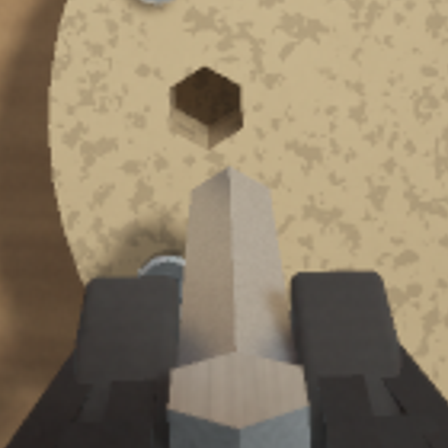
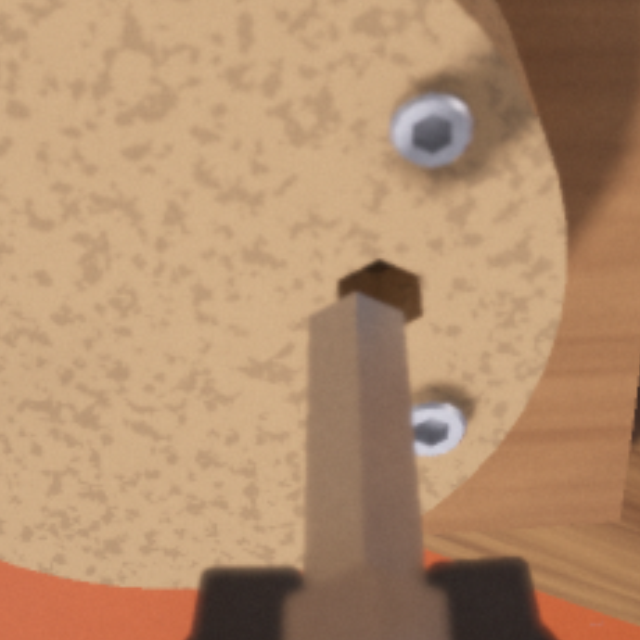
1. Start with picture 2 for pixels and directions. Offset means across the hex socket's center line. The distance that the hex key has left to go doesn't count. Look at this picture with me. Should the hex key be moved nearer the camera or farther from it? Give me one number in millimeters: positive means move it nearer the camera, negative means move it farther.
-6 mm

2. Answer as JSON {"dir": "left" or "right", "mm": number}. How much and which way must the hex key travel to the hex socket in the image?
{"dir": "right", "mm": 2}

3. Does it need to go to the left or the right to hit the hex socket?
right

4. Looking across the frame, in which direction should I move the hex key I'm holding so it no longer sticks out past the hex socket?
To the right.
